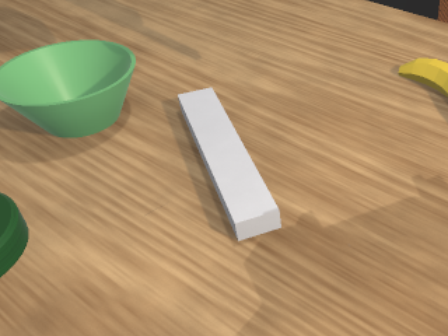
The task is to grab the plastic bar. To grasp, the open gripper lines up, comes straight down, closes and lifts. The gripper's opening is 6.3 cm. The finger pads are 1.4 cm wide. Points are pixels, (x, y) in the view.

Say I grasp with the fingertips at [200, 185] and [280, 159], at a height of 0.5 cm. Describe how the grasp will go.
It's held firmly, and lifts cleanly.
